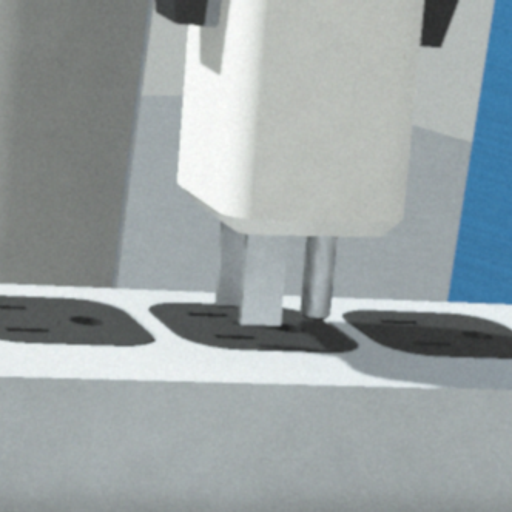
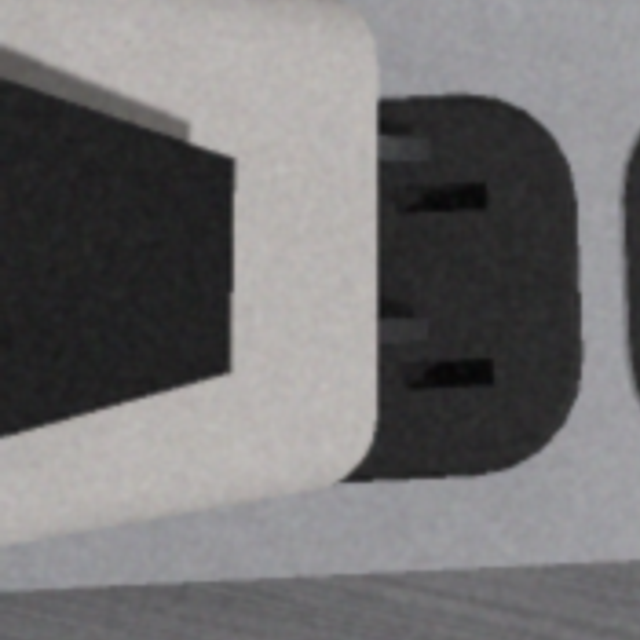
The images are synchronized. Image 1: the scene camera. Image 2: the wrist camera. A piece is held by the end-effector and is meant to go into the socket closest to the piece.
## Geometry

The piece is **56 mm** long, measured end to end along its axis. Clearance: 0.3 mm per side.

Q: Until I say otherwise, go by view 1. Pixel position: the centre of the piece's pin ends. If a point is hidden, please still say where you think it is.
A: [278, 316]
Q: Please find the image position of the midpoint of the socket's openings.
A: [253, 327]
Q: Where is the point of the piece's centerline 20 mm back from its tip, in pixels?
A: [289, 188]
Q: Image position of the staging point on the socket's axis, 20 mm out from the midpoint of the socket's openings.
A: [269, 201]
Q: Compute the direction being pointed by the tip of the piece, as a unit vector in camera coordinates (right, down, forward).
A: [-0.08, 0.96, 0.27]
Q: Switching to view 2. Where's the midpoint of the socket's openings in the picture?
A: [373, 289]
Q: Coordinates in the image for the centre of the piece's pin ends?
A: [313, 238]
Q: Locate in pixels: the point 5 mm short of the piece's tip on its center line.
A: [272, 238]
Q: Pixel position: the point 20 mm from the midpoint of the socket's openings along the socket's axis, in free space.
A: [188, 284]
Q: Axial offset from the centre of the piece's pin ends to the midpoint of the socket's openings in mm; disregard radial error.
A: 2.8 mm
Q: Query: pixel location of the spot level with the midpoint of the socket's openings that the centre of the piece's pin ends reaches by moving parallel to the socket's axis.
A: [337, 239]
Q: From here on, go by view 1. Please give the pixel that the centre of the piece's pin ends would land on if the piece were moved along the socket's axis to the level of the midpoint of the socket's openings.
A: [276, 334]
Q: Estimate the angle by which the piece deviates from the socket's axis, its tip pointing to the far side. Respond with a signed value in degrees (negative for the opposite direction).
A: -1
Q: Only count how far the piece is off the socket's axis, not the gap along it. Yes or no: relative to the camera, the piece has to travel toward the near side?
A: No
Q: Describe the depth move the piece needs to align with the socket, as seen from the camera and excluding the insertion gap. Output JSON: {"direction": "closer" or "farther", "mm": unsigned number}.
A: {"direction": "farther", "mm": 2.5}
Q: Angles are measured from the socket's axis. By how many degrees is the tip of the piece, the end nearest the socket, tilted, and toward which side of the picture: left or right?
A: 3° to the right
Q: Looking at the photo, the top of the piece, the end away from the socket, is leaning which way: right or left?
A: left
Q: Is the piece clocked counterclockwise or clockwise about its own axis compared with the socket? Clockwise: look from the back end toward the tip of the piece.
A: Clockwise
